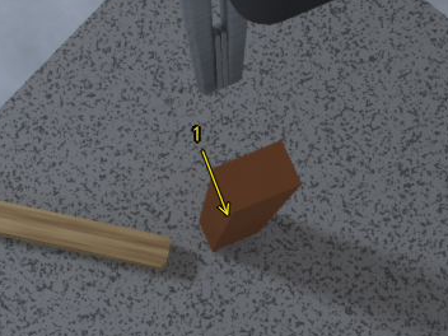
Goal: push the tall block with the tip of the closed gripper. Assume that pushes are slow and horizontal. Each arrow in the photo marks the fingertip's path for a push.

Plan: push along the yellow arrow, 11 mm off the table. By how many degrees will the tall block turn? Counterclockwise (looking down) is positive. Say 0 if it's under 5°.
0
